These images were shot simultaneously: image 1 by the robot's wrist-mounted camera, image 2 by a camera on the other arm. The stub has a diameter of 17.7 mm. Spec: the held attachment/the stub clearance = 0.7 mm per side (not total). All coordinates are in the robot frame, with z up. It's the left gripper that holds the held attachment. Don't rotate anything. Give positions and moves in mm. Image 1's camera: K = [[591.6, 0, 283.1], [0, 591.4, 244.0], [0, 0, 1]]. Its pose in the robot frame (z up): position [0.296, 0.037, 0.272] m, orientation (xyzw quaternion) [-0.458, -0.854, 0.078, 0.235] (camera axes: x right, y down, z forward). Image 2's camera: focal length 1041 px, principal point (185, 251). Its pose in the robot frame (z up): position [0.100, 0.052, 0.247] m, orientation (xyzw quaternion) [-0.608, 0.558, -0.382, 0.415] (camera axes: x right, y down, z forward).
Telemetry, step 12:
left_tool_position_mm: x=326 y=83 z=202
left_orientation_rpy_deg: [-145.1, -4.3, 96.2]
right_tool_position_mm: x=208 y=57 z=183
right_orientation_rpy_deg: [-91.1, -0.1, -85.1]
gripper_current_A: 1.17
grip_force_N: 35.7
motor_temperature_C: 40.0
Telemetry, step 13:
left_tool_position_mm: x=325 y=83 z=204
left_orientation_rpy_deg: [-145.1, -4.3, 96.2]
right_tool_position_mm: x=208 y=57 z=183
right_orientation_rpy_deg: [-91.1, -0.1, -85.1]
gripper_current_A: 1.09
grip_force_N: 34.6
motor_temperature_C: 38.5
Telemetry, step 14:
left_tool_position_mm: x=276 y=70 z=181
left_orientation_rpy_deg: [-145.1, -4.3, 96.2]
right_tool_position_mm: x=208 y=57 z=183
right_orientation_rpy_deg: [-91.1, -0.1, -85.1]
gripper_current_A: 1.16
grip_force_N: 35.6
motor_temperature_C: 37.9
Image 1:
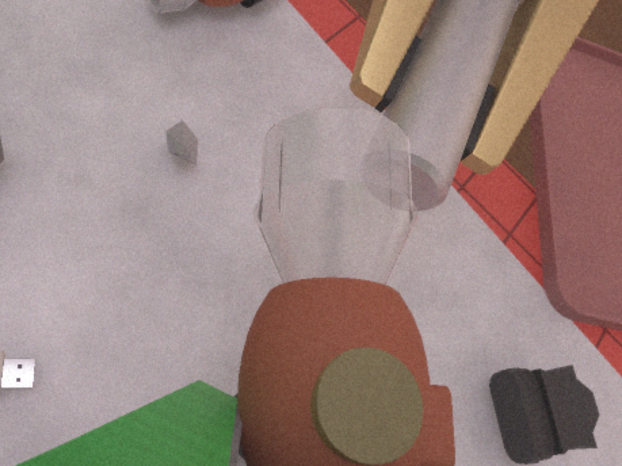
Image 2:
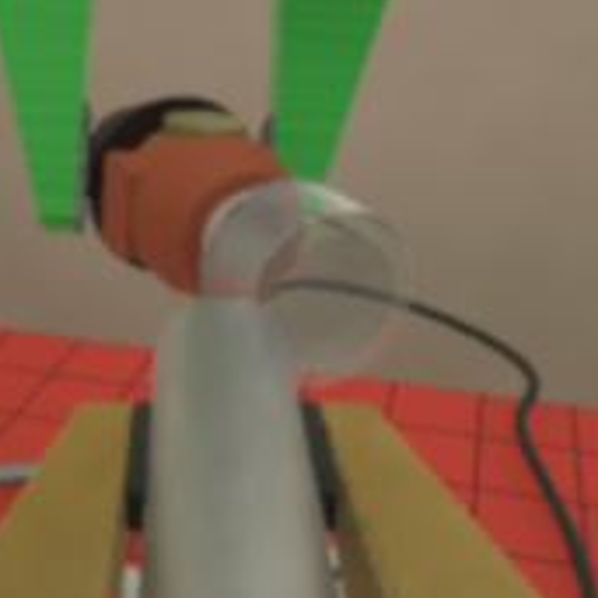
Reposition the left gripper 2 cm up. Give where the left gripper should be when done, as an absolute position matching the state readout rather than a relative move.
x=276 y=70 z=201
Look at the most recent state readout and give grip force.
35.6 N
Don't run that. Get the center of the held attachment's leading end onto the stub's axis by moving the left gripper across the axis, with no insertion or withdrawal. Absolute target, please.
x=275 y=85 z=175
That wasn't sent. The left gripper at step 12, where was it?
x=326 y=83 z=202
